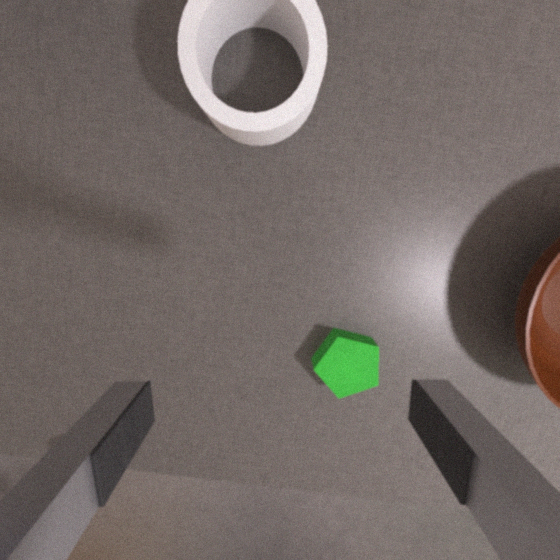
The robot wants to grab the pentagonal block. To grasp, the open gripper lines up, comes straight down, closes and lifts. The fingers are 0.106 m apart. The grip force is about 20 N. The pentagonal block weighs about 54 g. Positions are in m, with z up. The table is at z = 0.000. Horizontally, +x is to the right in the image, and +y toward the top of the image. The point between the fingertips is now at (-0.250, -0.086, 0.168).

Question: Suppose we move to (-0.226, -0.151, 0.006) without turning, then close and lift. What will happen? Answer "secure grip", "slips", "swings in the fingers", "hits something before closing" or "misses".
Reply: hits something before closing
